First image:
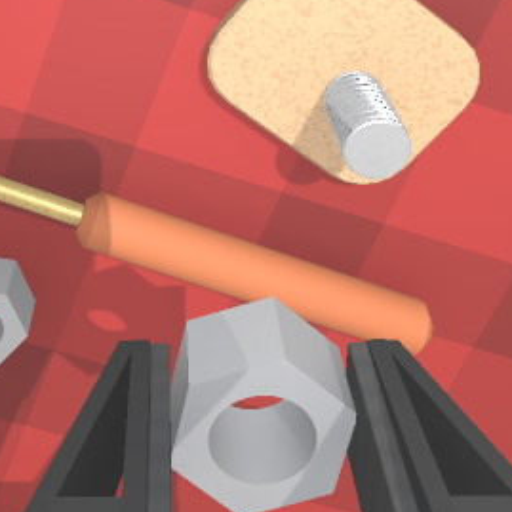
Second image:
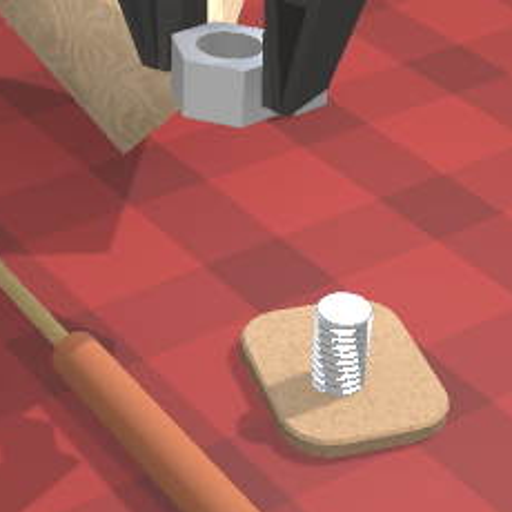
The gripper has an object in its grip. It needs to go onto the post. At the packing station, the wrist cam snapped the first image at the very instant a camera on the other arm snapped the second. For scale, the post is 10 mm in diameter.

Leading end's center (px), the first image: (252, 369)
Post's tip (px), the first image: (378, 151)
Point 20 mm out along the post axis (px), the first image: (423, 248)
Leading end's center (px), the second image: (227, 102)
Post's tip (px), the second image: (344, 308)
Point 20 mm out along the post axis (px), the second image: (354, 200)
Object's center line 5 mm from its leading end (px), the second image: (228, 69)
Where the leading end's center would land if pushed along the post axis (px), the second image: (226, 280)
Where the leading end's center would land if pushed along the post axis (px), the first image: (229, 184)

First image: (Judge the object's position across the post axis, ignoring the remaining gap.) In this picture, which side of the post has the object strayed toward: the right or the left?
It has strayed toward the left.

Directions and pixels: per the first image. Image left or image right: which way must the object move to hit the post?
Image right

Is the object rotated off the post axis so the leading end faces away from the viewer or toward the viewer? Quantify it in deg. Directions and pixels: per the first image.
3° away

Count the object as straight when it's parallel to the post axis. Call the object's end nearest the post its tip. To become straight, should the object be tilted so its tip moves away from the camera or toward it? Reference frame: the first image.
It should be tilted so its tip moves toward the camera.

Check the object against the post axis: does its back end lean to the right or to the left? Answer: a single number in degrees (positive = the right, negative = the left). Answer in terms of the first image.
1

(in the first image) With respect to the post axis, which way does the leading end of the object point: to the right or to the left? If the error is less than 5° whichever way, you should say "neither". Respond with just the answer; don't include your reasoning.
neither

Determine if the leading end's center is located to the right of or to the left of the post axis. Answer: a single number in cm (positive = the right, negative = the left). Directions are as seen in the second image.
-2.07
